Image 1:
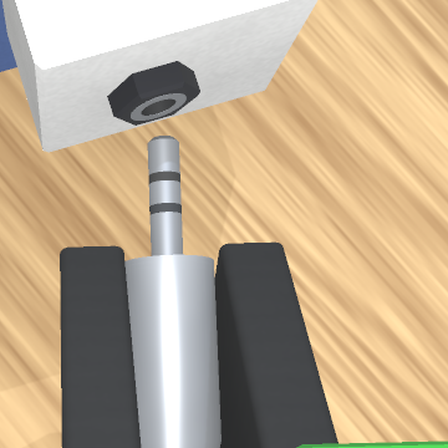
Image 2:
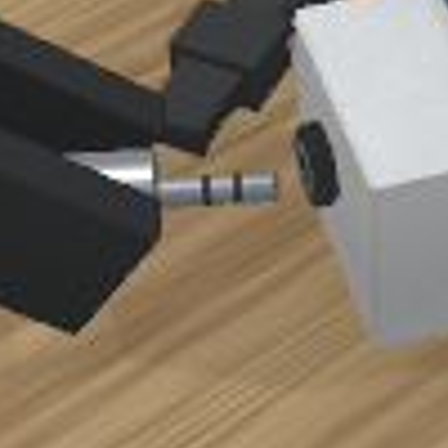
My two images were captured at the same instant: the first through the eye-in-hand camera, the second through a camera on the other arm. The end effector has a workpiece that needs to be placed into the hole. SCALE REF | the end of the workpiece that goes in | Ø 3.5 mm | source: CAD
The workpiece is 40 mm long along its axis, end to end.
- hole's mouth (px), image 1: (158, 107)
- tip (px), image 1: (163, 138)
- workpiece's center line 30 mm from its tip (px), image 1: (172, 409)
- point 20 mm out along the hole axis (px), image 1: (214, 279)
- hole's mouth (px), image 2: (303, 167)
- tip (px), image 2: (279, 186)
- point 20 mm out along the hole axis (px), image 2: (131, 207)
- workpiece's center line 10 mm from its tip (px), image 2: (191, 191)
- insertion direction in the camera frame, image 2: [0.96, -0.23, 0.17]
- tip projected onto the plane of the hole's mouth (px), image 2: (304, 180)
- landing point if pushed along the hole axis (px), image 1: (155, 114)

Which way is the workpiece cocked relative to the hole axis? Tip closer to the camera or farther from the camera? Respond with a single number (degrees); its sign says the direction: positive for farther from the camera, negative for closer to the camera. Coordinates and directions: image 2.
-12

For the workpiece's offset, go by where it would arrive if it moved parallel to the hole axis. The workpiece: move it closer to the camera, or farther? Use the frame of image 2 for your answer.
Closer

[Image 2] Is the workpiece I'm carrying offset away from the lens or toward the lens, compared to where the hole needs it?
It's offset away from the lens.

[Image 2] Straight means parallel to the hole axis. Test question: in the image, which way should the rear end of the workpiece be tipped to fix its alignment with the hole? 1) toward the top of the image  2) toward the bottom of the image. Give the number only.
2

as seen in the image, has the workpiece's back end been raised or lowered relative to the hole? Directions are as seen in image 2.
it's been raised.
